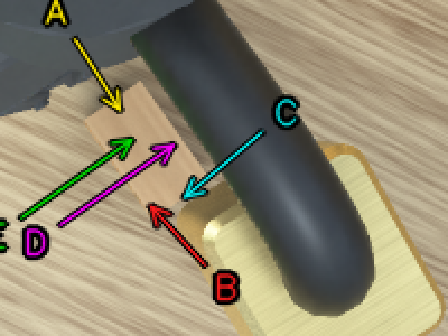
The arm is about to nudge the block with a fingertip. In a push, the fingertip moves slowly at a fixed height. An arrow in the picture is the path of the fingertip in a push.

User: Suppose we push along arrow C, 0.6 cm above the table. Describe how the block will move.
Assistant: It slides, and turns clockwise by about 45° (seen from above).
